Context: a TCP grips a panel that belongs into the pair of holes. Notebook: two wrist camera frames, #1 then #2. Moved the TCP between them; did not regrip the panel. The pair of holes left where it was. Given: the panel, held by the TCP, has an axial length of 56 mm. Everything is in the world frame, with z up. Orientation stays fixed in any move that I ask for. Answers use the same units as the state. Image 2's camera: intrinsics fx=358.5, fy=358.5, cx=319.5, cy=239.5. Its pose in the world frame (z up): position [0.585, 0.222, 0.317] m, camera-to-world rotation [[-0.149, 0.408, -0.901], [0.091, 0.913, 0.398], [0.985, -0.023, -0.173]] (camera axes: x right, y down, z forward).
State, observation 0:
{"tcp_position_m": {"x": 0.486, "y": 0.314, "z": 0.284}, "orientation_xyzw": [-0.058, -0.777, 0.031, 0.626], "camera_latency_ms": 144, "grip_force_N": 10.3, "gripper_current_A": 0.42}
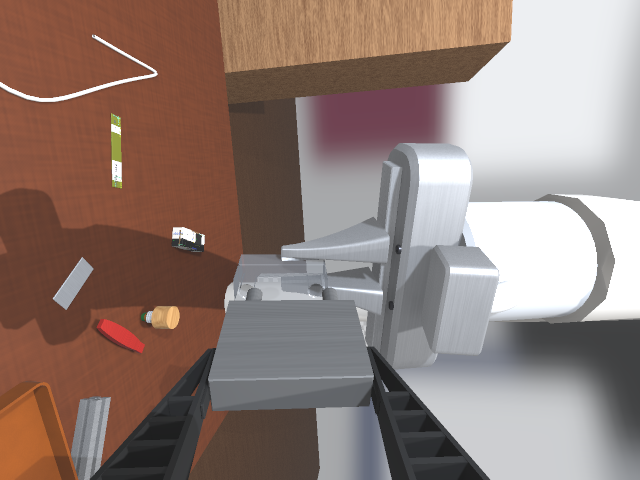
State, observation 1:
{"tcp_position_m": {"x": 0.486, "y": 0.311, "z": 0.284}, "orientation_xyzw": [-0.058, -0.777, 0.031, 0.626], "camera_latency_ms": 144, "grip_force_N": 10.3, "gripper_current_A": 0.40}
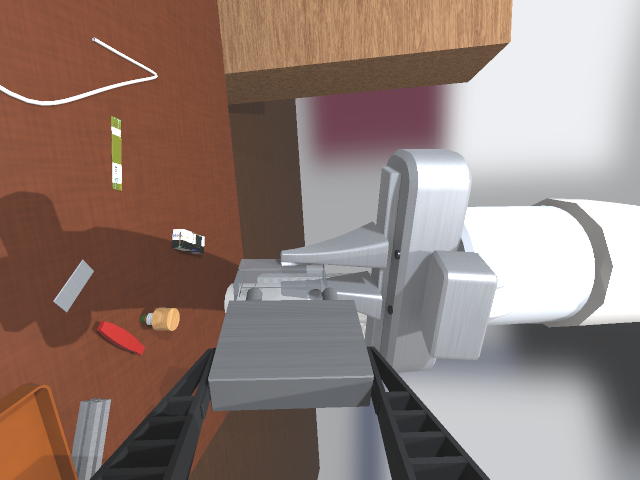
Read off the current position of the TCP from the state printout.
{"x": 0.486, "y": 0.311, "z": 0.284}
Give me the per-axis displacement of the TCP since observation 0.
{"x": 0.000, "y": -0.003, "z": 0.000}
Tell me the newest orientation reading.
[-0.058, -0.777, 0.031, 0.626]
